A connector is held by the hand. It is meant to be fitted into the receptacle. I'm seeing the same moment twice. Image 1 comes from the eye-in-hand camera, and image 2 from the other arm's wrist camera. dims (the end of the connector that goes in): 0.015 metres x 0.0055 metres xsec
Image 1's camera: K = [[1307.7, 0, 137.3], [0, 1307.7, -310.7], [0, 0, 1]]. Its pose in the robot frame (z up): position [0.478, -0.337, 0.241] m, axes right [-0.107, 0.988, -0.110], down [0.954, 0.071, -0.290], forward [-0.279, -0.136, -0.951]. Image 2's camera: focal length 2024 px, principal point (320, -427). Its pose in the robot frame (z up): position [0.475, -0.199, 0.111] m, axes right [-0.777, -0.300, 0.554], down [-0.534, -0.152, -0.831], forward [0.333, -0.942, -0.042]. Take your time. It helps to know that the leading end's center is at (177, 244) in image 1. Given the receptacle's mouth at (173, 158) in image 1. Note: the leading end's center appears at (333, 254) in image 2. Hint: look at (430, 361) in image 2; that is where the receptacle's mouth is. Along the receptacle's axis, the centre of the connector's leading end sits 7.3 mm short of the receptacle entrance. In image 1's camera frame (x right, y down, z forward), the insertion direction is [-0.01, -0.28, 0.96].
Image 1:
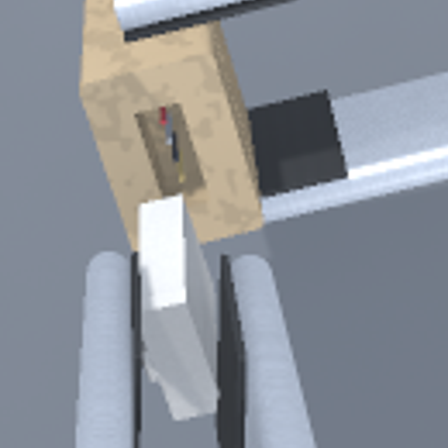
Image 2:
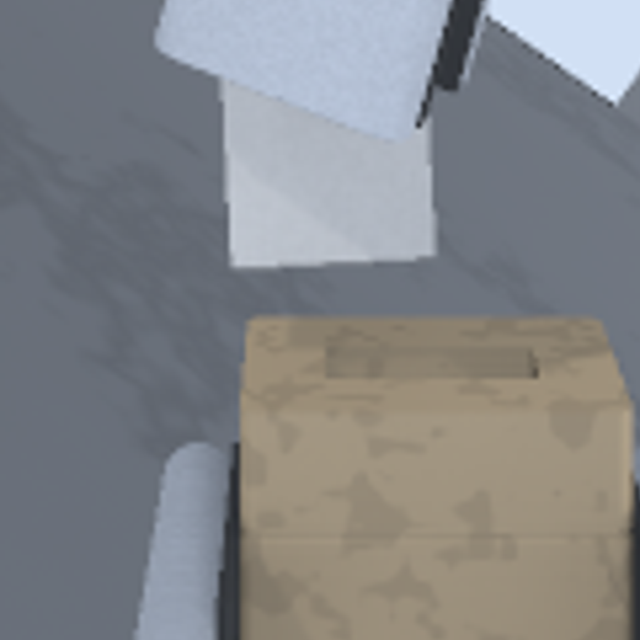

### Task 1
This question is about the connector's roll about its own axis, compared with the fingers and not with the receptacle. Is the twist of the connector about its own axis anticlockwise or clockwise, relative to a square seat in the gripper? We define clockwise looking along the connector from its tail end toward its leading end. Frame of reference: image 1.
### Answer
Anticlockwise

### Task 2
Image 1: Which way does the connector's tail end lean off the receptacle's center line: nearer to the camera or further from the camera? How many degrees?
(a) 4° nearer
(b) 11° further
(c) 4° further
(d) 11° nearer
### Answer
c
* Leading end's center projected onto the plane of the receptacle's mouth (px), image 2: (333, 352)
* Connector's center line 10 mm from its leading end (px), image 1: (178, 305)
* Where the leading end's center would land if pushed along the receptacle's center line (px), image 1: (175, 205)

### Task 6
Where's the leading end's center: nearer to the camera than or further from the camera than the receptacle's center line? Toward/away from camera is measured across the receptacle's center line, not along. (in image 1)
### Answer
Further

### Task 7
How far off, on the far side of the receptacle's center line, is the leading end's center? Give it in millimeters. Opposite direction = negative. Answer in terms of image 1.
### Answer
7.3
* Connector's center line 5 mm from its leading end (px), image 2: (329, 187)
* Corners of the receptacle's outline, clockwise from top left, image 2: (324, 345), (531, 345), (540, 378), (324, 378)
